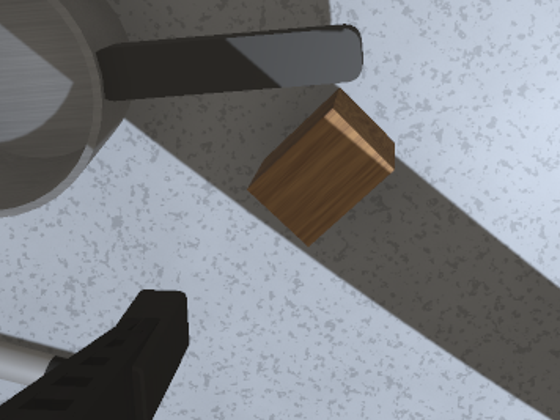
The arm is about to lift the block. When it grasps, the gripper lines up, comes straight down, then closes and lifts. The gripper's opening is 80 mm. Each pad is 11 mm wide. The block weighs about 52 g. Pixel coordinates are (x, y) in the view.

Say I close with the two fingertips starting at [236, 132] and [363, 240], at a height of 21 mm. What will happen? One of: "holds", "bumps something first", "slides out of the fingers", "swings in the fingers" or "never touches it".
holds
